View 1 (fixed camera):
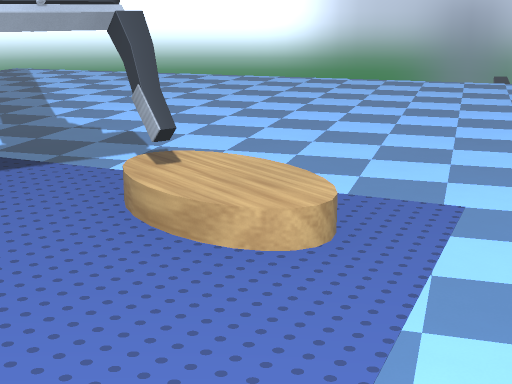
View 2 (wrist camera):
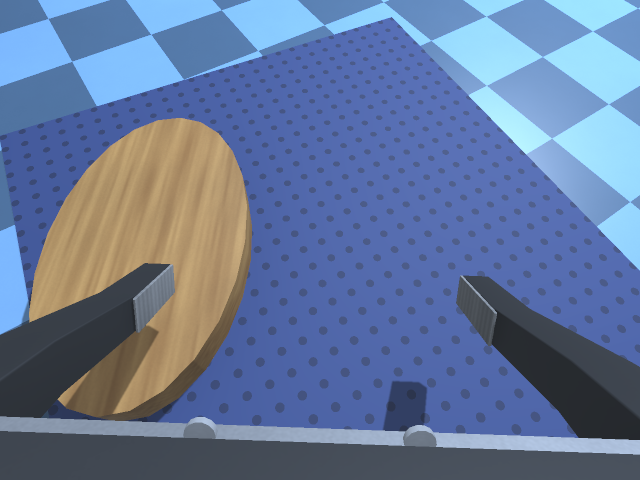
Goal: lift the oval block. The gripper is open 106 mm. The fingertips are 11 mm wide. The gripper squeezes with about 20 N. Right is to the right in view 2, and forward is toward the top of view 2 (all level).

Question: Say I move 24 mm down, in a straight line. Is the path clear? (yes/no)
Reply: no
